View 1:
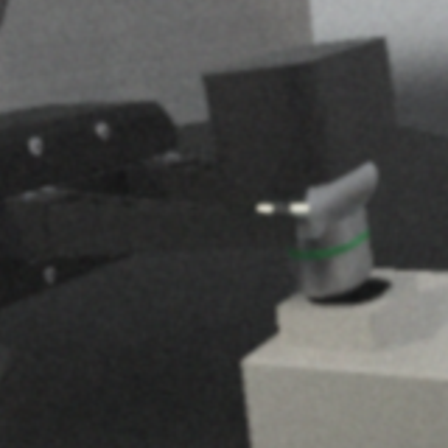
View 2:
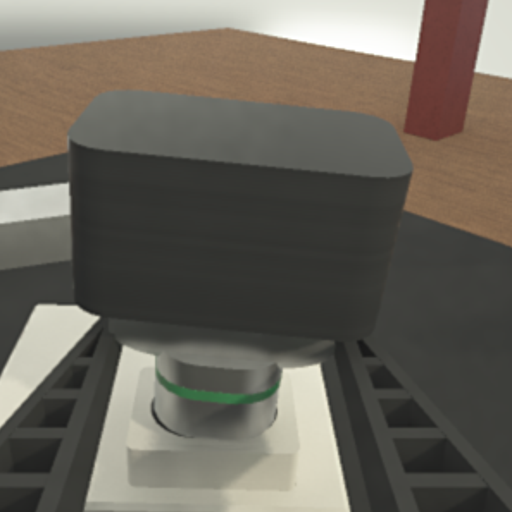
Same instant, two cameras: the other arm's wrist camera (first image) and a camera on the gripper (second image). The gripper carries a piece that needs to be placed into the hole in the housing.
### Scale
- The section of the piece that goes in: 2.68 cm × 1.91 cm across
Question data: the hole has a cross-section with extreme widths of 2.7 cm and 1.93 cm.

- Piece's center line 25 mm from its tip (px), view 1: x=321, y=195
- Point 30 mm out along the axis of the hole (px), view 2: x=218, y=292
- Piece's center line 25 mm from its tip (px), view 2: x=223, y=316
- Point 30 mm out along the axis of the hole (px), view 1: x=341, y=186
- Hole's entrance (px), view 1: x=350, y=291
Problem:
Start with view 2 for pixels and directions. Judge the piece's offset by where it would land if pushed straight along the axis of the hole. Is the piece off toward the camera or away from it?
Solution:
toward
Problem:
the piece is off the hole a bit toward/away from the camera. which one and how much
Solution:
toward, 4.5 mm
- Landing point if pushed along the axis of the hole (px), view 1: x=335, y=290
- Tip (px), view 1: x=334, y=280
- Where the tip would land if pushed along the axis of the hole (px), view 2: x=214, y=419
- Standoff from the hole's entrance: 2.8 mm
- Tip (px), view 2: x=214, y=409
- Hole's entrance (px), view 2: x=214, y=406
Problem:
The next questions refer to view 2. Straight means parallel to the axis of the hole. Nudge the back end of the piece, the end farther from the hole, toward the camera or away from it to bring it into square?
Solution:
Away from it
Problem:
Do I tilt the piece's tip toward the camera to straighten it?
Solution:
Yes.
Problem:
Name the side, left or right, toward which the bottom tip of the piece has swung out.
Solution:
left
